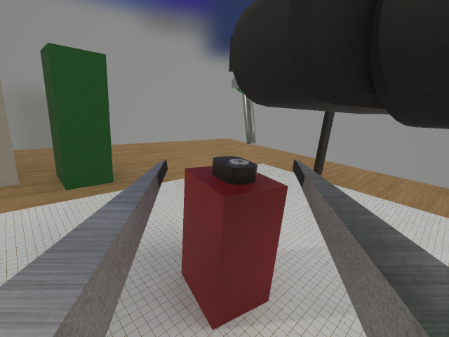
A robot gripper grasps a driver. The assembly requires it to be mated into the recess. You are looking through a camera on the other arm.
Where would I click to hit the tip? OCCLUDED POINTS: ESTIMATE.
(251, 143)
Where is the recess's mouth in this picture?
(239, 161)
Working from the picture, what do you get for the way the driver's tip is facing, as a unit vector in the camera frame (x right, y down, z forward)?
[0.08, 1.00, -0.05]
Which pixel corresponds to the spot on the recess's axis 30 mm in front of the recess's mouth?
(242, 127)
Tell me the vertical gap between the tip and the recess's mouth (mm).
13.5 mm
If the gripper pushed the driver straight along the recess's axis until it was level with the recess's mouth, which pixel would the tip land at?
(249, 157)
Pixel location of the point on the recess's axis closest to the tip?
(240, 146)
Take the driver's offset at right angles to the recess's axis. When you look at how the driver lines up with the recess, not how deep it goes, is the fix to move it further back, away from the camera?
No
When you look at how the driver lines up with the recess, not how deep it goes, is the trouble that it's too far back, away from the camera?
Yes
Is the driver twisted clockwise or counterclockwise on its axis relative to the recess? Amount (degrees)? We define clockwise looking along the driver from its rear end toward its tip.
Can't tell exactly from this view: somewhere between 21° clockwise and 25° counterclockwise. I'd look again from closer, or from another side.
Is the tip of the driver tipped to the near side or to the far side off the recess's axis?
Near side
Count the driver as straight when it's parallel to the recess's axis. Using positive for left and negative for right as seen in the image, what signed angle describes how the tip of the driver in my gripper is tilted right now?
-11°
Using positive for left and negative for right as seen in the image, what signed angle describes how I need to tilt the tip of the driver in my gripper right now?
11°
